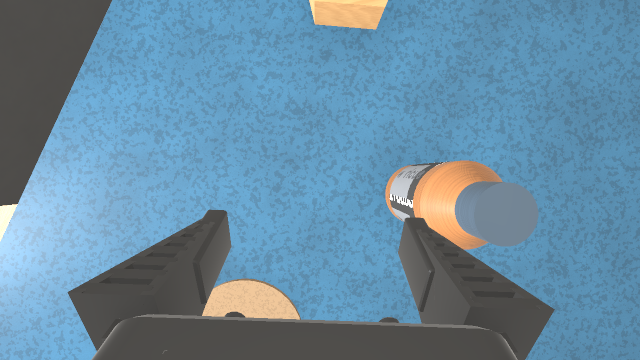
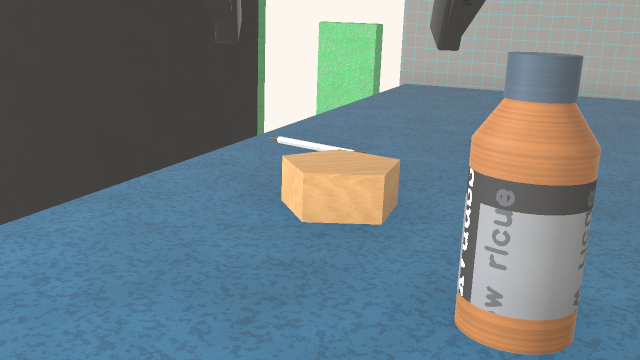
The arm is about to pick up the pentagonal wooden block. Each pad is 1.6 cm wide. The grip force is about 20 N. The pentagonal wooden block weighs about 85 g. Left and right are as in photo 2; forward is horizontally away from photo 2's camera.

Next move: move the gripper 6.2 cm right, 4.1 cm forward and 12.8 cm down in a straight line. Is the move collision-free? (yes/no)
no
